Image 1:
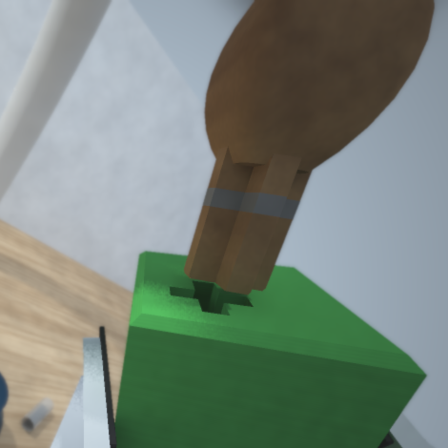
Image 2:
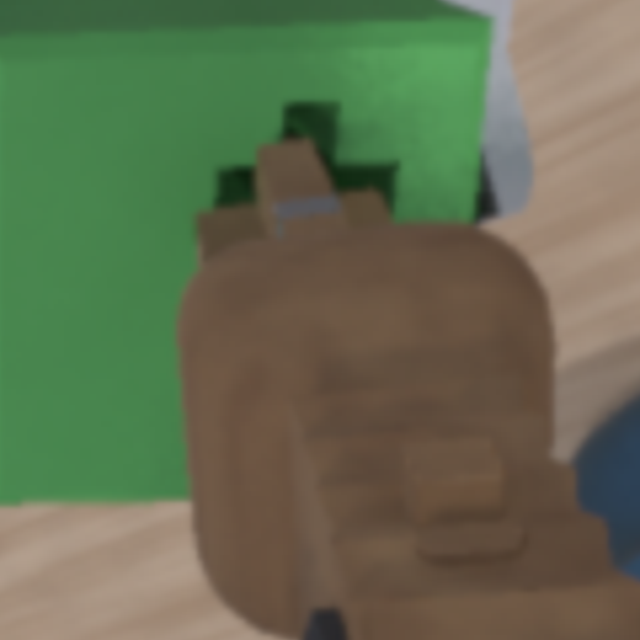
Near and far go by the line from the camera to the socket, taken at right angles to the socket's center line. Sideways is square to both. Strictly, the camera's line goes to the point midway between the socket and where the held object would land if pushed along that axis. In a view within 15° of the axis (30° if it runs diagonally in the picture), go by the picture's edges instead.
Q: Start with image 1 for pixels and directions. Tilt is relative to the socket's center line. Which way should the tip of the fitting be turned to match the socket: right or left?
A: Right

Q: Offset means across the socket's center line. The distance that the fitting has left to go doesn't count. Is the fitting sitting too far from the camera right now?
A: Yes

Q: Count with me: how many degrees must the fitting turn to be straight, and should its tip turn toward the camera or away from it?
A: 8 degrees, away from the camera.

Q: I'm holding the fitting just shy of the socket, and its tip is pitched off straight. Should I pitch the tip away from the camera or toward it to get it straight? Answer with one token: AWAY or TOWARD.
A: AWAY

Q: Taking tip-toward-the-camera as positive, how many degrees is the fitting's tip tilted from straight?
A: 8 degrees

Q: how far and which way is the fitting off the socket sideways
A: 1.2 mm right
